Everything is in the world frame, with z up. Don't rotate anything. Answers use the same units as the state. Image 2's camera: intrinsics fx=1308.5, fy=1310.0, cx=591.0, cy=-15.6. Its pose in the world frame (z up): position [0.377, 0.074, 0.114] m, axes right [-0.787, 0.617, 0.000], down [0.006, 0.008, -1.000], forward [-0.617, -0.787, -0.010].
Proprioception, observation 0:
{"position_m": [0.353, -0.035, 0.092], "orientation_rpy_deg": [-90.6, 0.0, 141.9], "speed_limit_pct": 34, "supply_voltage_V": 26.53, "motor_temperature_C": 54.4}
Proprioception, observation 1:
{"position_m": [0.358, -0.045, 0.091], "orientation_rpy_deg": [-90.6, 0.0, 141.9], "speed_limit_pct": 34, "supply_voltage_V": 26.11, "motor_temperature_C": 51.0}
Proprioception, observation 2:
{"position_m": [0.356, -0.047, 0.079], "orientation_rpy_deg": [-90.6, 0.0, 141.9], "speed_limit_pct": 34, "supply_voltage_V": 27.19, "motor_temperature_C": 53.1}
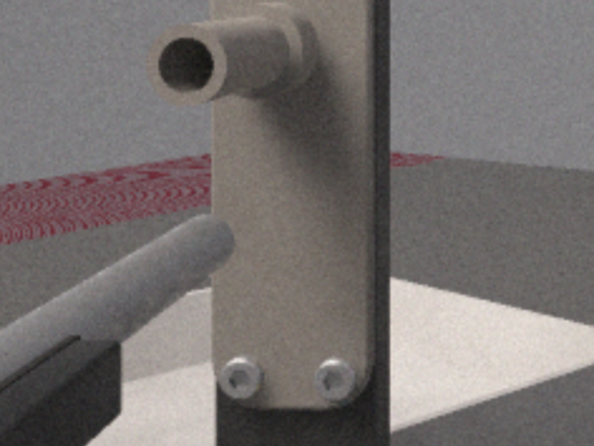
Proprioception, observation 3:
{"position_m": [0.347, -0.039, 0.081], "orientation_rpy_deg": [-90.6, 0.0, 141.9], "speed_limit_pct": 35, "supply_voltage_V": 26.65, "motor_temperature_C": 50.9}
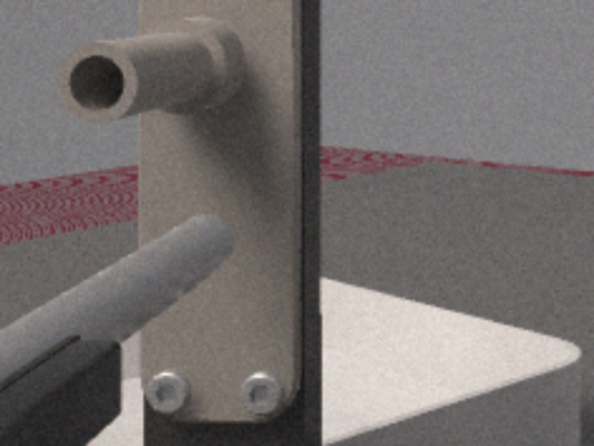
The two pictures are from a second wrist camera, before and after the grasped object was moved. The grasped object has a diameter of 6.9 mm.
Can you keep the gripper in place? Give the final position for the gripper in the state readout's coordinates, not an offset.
[0.347, -0.039, 0.081]
